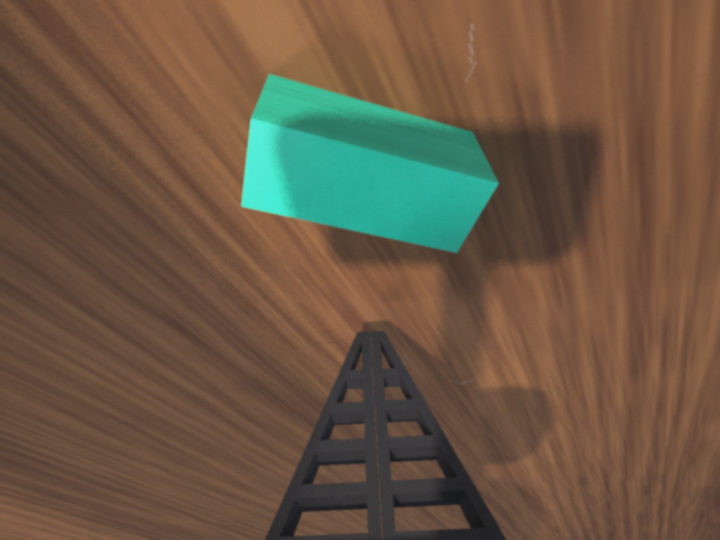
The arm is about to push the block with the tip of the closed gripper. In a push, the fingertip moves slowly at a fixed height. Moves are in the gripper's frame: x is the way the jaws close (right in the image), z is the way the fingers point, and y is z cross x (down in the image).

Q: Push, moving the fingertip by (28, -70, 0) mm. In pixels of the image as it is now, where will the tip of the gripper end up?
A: (477, 149)

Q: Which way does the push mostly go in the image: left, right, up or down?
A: up

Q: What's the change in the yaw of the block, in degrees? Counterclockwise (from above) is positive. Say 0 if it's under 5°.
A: 40
